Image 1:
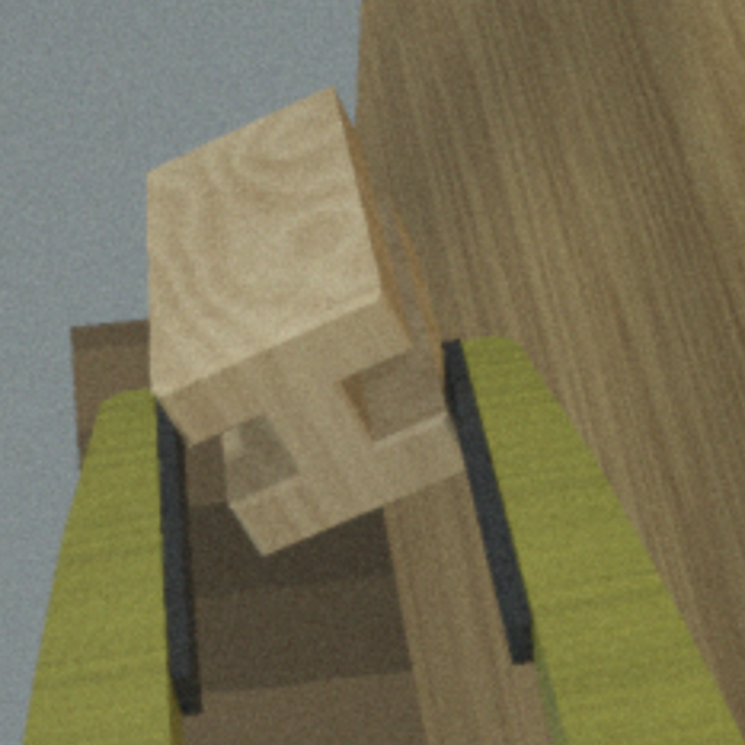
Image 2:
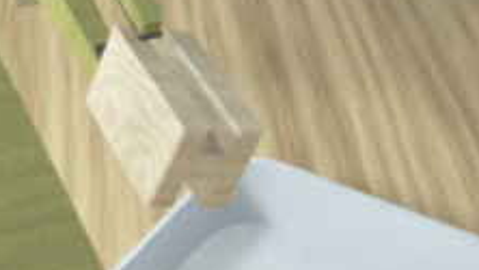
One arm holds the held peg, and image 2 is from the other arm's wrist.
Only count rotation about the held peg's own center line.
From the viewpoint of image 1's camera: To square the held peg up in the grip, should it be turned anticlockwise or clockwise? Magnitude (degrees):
clockwise, 18.2°
